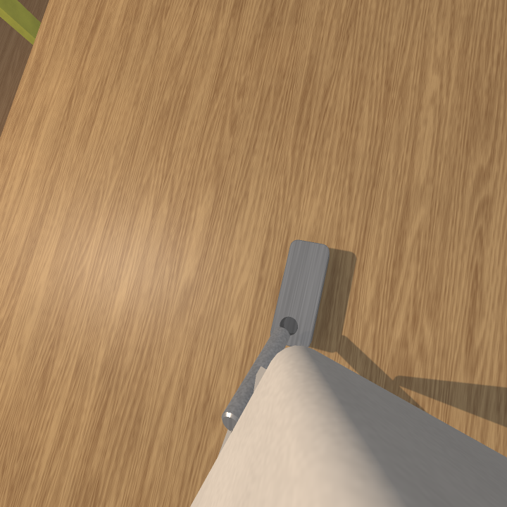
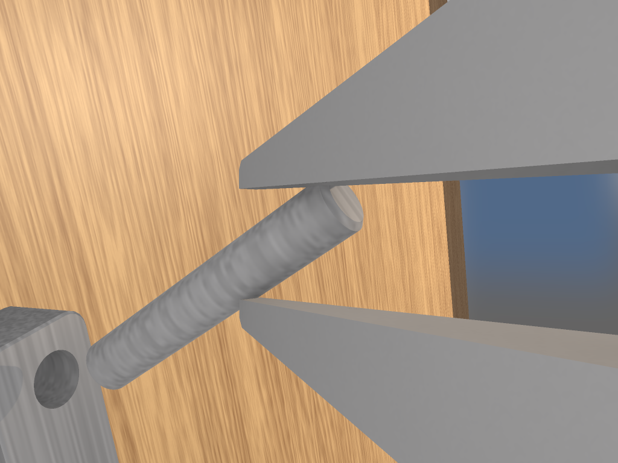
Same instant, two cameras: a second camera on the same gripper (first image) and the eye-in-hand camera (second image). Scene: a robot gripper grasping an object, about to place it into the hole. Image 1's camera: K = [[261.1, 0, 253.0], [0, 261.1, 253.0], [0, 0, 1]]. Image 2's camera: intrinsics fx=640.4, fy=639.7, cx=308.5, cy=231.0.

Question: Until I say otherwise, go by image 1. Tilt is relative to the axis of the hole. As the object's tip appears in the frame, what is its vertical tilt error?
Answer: Tip tilted up
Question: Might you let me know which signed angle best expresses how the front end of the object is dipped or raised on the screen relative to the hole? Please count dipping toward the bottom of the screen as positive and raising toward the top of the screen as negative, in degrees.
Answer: -29°
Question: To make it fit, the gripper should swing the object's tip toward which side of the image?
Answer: Left
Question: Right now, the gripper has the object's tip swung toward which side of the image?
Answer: Right
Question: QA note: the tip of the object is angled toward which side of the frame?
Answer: Right
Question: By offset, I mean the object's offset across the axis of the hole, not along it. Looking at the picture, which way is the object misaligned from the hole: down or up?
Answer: Down
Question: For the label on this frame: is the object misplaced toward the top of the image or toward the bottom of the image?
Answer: Bottom
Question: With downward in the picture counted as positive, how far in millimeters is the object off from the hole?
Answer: +3 mm
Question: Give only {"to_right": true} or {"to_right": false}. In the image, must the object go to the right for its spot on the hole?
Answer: {"to_right": true}
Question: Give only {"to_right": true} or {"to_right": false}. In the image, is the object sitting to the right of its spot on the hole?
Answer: {"to_right": false}
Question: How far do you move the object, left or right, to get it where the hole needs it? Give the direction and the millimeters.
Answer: 2 mm right
